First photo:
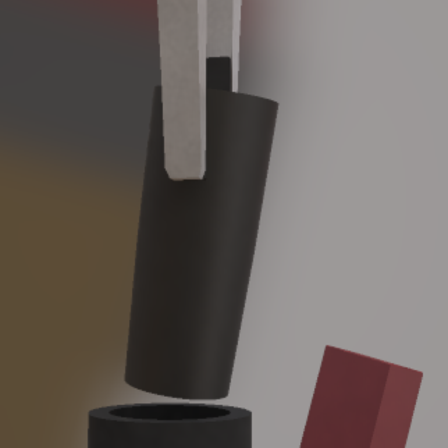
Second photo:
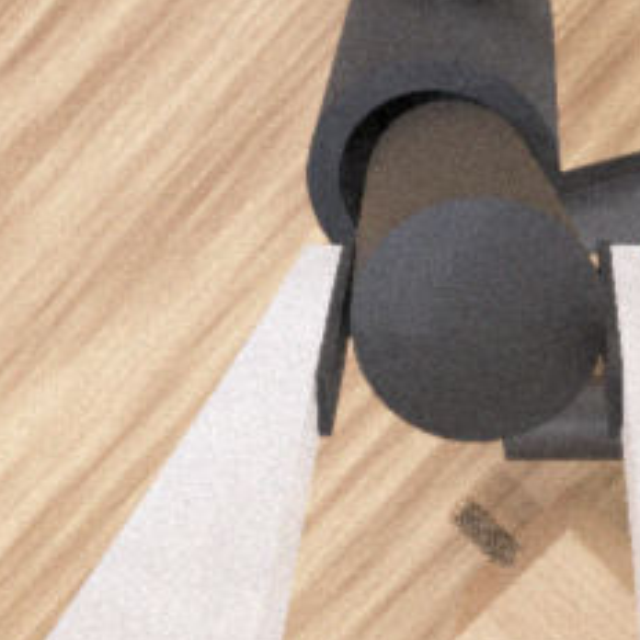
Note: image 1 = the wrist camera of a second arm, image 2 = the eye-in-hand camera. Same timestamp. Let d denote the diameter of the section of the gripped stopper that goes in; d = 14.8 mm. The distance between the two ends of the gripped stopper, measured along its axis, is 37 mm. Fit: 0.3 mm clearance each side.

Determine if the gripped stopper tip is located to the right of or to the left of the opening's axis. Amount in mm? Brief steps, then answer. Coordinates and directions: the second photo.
Leading end at [450, 181], opening at [433, 179]
Gap along the axis ≈ 3.4 mm
Pushed straight in, it lands at [451, 165]
Its miss has a component of 16.5 px to the right
Scale that way ≈ 12.35 px/mm
Offset = 16.5 / 12.35 = 1.3 mm
So: Right, 1.3 mm

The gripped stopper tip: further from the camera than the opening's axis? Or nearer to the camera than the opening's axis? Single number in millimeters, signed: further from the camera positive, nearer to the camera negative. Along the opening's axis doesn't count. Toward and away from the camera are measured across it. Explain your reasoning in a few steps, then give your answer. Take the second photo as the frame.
The second photo: leading end at [450, 181], opening at [433, 179]
The first photo: leading end at [176, 386], opening at [169, 412]
Let g be the gap along the axis, d the offset away from the second photo's camera, and s the offset to the right in the second photo
s ≈ 1.3 mm
In the second photo it looks 0.1 mm out along the axis: 0.39 g + 0.92 d - 0.01 s = 0.1
In the first photo it looks 3.1 mm out along the axis: 0.99 g + 0.04 d - 0.11 s = 3.1
Solving: g = 3.3 mm, d = -1.3 mm
So: -1.3

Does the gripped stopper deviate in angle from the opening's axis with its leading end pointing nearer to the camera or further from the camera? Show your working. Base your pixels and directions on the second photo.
If it were straight, the gripped stopper would be seen about 23° from end-on
It's seen about 14° from end-on
Its tail end leans 23 - 14 = 9° nearer to the camera, so its leading end points further from the camera
So: Further

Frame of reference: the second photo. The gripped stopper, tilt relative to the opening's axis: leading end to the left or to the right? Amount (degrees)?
Left, 4°
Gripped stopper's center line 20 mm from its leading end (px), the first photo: [198, 228]
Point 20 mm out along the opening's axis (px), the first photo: [169, 254]
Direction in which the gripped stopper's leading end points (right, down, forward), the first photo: [-0.14, 0.99, 0.02]
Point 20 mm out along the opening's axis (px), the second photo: [421, 286]
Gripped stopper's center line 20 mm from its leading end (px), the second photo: [464, 249]
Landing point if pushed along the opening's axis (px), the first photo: [176, 413]
